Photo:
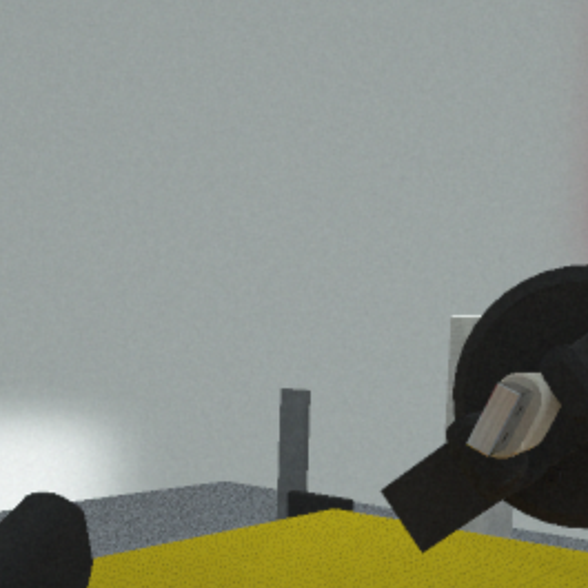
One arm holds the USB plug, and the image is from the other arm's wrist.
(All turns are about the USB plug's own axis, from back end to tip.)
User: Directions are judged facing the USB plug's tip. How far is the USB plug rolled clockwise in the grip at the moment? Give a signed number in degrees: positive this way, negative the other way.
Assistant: -27

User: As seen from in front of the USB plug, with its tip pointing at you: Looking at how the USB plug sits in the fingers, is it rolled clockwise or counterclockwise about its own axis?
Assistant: Counterclockwise

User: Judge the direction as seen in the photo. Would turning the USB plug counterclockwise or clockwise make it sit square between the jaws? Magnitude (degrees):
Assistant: Clockwise, 27 deg
